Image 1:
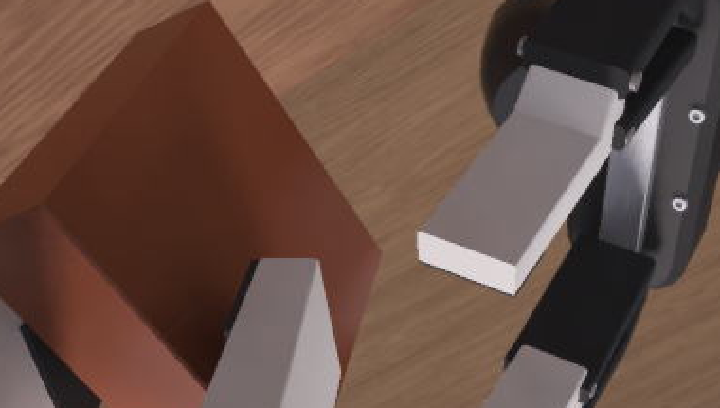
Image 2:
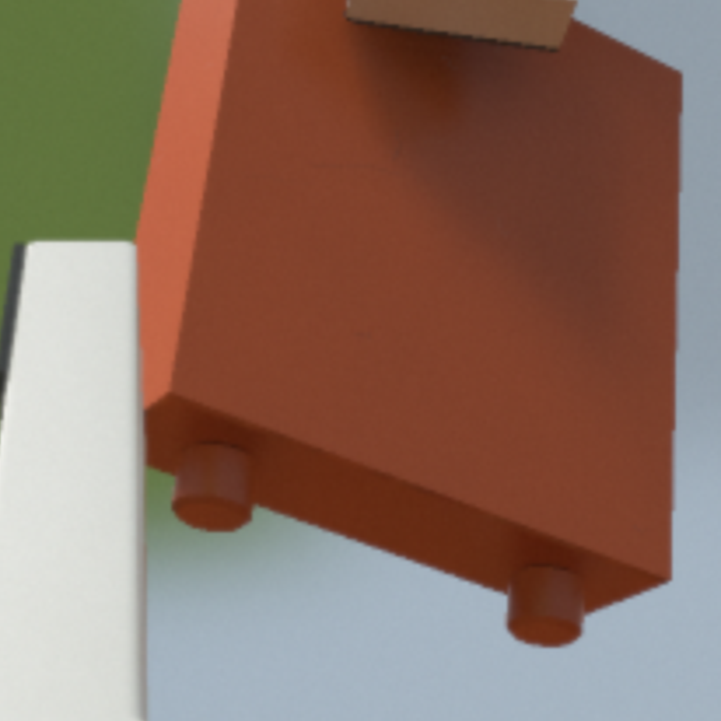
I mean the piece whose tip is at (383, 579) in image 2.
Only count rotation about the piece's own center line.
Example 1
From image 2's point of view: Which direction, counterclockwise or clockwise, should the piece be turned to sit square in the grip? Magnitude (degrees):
counterclockwise, 24.2°

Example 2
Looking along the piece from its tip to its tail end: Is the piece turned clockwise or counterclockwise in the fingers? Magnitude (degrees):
clockwise, 24.2°
